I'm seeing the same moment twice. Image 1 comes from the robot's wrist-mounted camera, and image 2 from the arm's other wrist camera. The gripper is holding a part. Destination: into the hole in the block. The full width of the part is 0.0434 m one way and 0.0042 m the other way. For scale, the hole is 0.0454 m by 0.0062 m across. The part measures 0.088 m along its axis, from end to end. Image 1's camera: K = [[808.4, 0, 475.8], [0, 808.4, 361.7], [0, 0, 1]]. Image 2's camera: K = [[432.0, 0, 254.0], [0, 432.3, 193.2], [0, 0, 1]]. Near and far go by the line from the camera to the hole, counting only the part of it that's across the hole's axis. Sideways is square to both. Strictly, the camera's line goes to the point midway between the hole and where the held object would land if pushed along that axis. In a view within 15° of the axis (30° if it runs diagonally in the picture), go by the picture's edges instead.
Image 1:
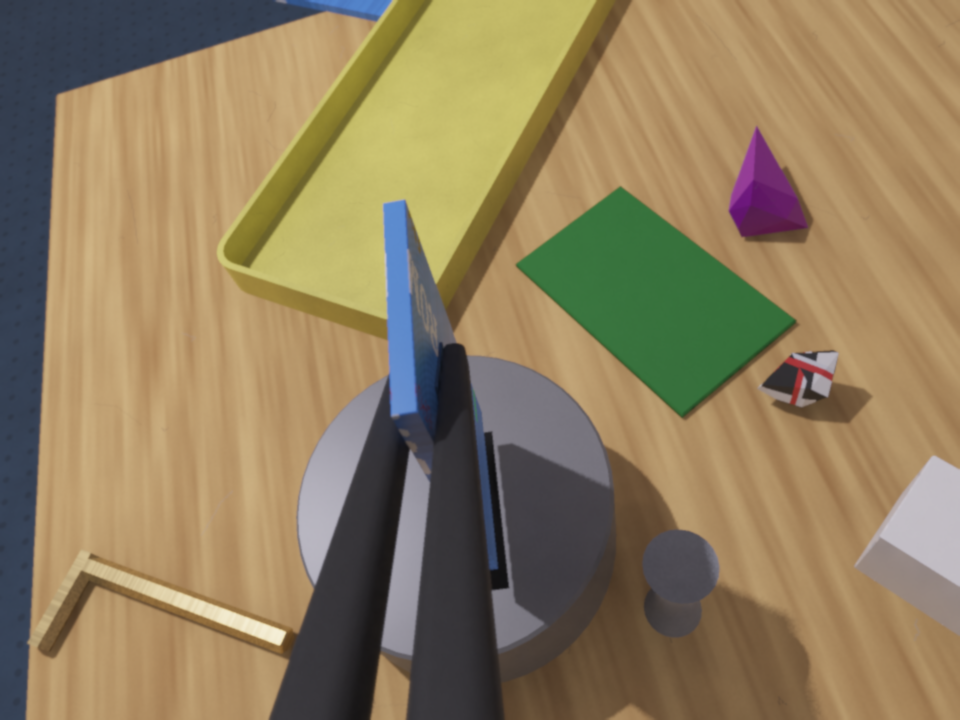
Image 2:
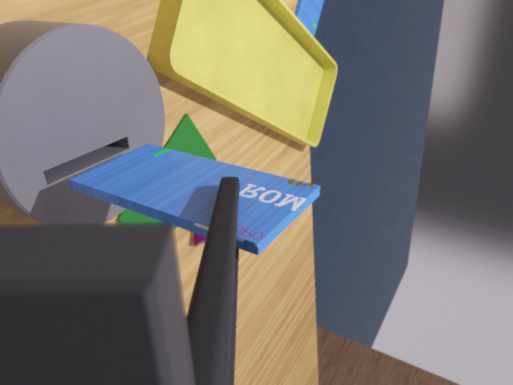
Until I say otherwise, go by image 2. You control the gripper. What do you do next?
It's lined up and straight, so guide it straight in.
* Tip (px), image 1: (481, 487)
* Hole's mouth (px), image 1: (489, 507)
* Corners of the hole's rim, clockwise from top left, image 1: (471, 434), (492, 431), (509, 588), (486, 591)
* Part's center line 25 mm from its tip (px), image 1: (464, 449)
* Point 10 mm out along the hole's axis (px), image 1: (483, 494)
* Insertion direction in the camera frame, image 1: [0.16, 0.49, 0.85]
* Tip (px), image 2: (111, 164)
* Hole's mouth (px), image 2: (90, 158)
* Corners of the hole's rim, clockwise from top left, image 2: (43, 171), (127, 136), (129, 148), (47, 185)
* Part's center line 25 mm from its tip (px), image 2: (154, 176)
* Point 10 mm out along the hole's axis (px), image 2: (105, 163)
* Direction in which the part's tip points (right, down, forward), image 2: [-0.85, -0.23, 0.48]
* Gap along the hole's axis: 13.3 mm
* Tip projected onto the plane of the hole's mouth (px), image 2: (91, 158)
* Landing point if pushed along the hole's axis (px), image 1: (489, 505)
